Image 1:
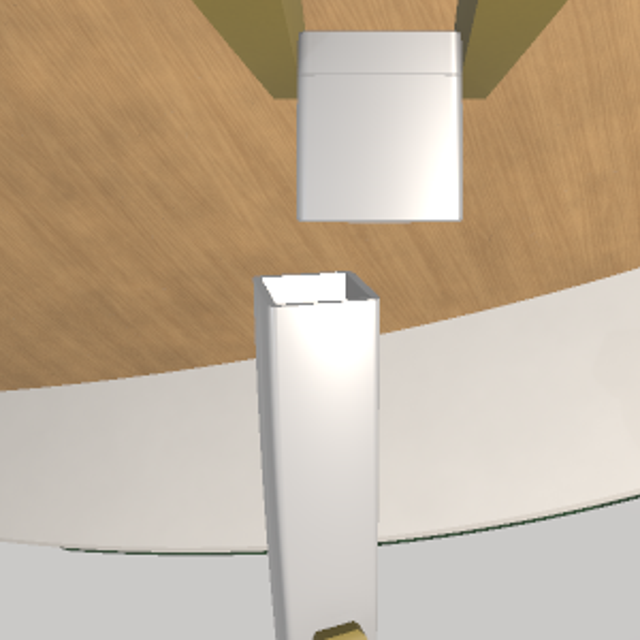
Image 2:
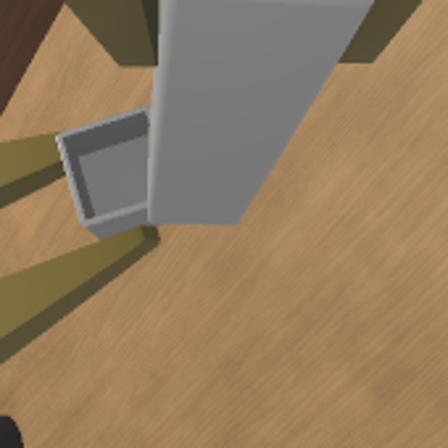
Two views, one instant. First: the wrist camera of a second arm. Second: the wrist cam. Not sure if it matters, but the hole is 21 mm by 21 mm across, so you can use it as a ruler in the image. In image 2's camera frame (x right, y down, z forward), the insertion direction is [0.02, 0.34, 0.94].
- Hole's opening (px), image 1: [379, 218]
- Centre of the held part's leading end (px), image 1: [313, 287]
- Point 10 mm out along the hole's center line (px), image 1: [379, 280]
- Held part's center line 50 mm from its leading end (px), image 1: [318, 511]
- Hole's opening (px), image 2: [115, 165]
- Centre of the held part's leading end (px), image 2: [194, 179]
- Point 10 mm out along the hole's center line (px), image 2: [109, 155]
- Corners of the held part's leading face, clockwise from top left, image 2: [148, 133], [239, 136], [240, 225], [146, 223]
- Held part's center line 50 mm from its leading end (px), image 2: [215, 104]
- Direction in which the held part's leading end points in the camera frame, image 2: [-0.11, 0.37, 0.92]
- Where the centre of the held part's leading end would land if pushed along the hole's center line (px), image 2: [197, 191]
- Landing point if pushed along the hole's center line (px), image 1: [313, 212]
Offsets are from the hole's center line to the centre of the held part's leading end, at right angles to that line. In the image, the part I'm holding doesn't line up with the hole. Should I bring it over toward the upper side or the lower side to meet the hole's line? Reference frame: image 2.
upper
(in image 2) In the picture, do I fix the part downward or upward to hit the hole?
Fix it upward in the picture.
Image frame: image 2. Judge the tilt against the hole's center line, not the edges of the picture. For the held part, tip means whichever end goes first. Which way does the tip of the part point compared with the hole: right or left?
Left
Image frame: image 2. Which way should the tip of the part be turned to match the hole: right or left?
Right
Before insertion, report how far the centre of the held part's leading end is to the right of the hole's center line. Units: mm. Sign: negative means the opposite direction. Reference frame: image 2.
19.4
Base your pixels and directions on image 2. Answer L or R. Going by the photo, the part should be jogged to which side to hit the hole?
L
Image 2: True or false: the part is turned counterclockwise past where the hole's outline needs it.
False
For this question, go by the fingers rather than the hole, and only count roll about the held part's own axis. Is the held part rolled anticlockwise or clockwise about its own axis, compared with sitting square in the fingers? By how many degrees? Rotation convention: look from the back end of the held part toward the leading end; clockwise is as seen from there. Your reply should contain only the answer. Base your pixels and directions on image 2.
0°
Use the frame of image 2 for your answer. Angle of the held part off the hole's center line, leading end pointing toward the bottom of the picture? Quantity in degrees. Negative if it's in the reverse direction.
2
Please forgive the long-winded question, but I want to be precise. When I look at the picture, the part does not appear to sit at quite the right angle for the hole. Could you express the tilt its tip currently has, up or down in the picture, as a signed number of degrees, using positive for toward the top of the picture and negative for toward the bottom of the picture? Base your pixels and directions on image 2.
-2°
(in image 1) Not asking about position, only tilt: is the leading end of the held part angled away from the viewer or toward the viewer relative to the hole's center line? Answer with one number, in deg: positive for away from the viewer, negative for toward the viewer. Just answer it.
-8
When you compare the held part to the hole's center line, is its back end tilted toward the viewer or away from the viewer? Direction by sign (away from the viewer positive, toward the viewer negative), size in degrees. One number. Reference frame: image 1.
8
